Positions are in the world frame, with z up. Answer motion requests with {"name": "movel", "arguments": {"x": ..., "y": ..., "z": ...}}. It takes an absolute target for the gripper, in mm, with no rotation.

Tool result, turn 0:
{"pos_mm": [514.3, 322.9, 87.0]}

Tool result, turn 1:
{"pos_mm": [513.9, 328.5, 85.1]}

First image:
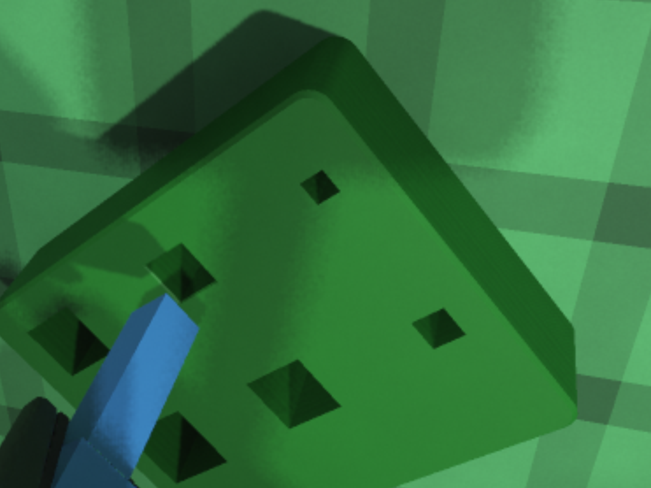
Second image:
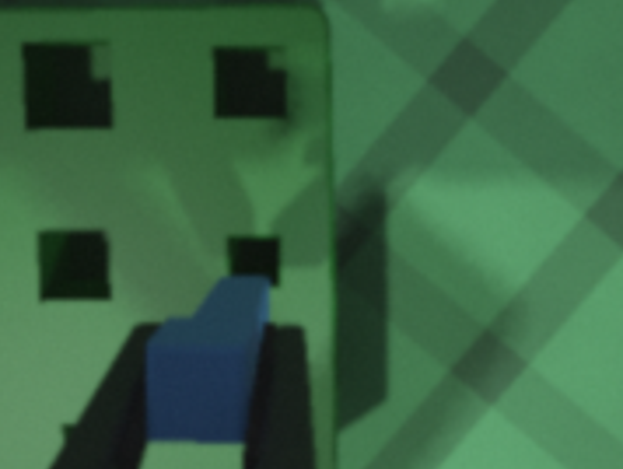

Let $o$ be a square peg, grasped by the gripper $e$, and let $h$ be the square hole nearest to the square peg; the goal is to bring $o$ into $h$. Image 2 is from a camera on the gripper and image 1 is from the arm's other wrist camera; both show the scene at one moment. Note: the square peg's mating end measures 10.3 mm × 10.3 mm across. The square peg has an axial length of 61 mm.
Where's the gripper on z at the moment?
85.1
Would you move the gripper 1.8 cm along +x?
{"name": "movel", "arguments": {"x": 531.9, "y": 328.5, "z": 85.1}}
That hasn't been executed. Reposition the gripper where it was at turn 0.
{"name": "movel", "arguments": {"x": 514.3, "y": 322.9, "z": 87.0}}
